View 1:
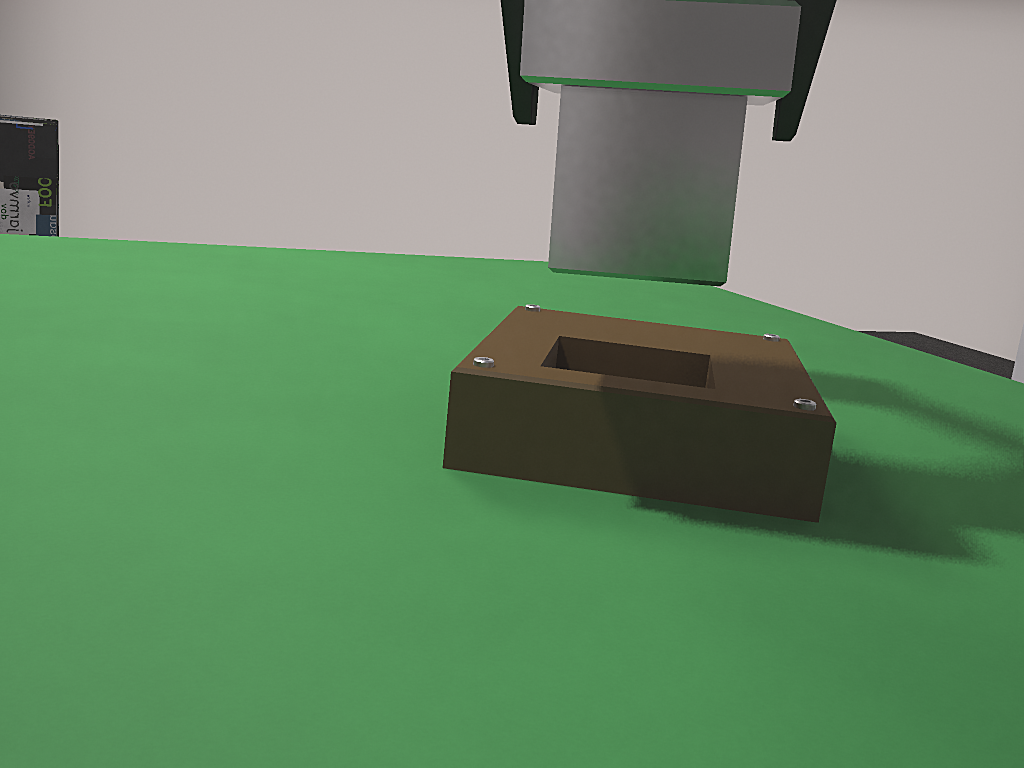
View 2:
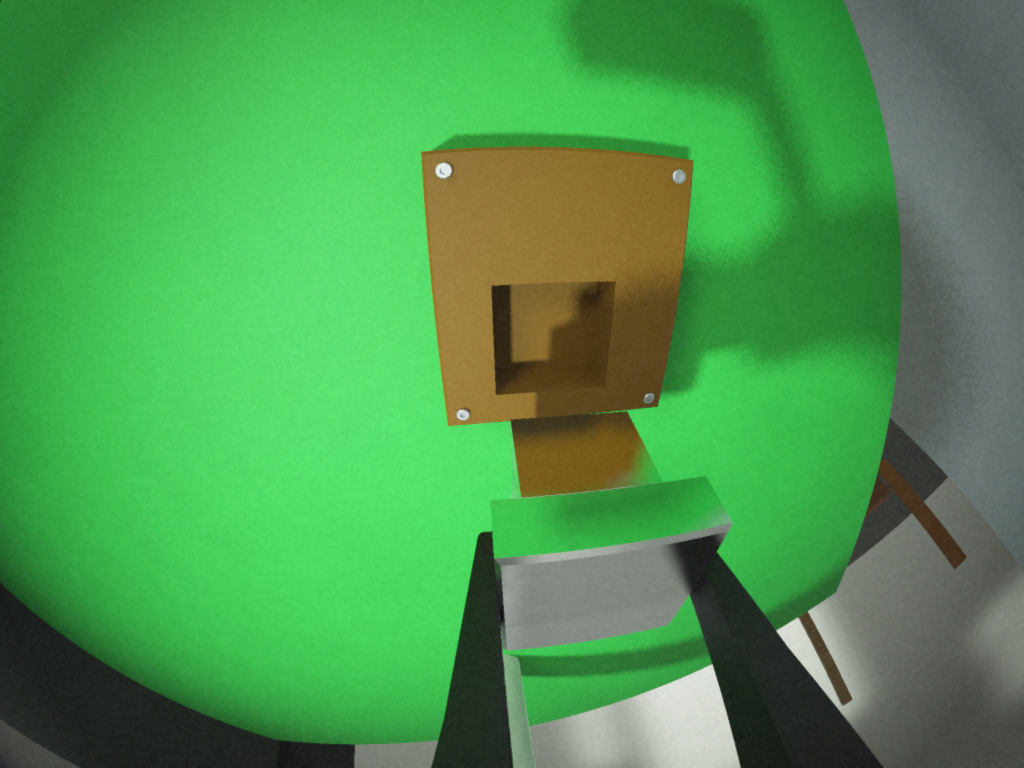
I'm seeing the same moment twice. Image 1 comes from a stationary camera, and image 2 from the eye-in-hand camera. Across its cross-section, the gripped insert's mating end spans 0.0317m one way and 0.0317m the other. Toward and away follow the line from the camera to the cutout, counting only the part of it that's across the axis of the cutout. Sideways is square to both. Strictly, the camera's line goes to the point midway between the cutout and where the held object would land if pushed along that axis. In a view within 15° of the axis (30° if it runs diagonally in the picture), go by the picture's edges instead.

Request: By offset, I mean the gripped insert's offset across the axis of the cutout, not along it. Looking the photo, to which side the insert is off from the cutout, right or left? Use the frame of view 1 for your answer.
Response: Left
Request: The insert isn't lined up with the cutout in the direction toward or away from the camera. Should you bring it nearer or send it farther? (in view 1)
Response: Farther
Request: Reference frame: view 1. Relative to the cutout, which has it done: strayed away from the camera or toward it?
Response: toward
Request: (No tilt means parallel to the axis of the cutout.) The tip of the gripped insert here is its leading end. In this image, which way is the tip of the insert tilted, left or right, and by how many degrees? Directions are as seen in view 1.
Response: Right, 2 degrees
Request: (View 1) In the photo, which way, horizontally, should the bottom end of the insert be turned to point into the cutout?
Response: Left
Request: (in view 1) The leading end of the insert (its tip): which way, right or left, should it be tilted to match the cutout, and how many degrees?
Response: Left, 2°
